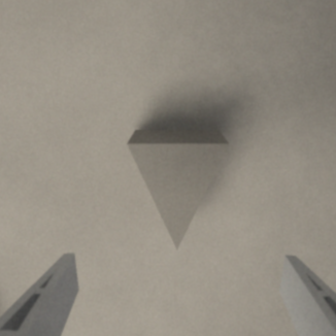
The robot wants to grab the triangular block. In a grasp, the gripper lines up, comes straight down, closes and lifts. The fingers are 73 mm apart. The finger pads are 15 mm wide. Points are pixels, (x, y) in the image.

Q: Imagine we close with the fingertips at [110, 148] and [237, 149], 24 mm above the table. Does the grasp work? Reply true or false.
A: true
